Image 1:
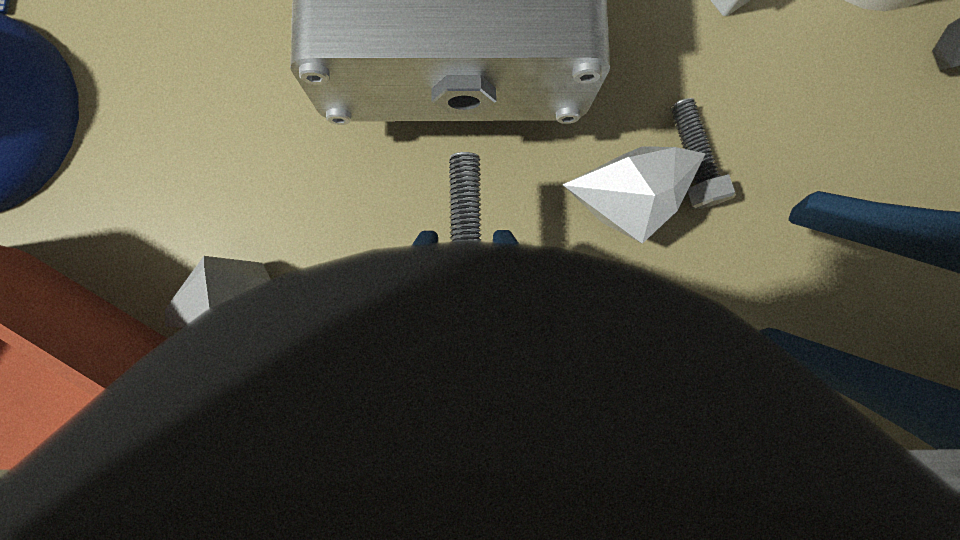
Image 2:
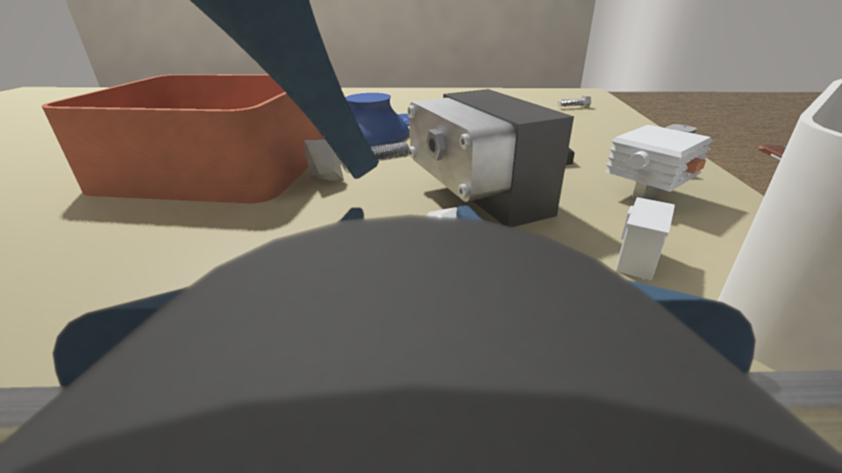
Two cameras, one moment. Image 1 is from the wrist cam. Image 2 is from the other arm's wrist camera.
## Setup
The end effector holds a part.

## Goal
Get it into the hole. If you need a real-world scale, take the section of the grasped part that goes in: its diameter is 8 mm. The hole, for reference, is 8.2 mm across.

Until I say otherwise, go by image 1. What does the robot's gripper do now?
It's lined up and straight, so push it straight in.
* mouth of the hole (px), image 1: [464, 102]
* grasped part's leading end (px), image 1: [464, 156]
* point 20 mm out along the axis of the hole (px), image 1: [464, 179]
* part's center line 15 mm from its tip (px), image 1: [465, 215]
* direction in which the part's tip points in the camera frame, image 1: [-0.02, -0.99, 0.13]
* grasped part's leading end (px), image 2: [407, 149]
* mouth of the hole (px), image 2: [432, 145]
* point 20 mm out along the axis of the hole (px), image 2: [396, 150]
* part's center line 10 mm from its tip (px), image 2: [388, 152]
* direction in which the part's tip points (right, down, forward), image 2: [0.92, -0.21, 0.34]
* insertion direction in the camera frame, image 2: [0.92, -0.21, 0.34]
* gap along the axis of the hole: 14 mm
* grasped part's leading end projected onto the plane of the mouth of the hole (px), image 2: [432, 145]
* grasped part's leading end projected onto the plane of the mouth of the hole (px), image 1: [464, 102]
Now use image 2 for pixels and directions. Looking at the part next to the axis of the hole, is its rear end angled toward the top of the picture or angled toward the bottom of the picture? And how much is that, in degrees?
0°
